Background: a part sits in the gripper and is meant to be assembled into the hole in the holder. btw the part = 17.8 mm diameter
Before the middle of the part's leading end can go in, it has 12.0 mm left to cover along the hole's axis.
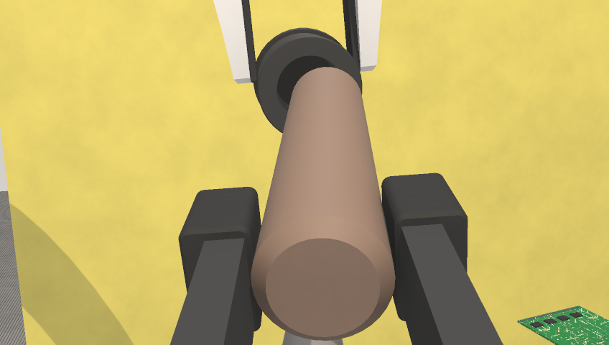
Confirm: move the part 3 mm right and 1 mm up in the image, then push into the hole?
Not yet. That move goes the wrong way. Tilt the part's back end 6° right and 7° up in the image, pivoting on its tip. Move the part 3 mm left and 1 mm up in the image. Then guide it straight in.
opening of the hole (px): (310, 89)
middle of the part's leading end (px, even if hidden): (326, 100)
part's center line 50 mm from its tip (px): (325, 172)
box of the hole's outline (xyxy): [276, 55, 343, 122]
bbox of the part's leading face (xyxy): [299, 73, 353, 126]
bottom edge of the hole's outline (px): (310, 122)
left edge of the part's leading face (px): (299, 99)
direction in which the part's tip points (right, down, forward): [0.04, -0.36, 0.93]
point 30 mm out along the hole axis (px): (320, 104)
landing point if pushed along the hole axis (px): (322, 94)
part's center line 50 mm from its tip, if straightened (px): (355, 137)
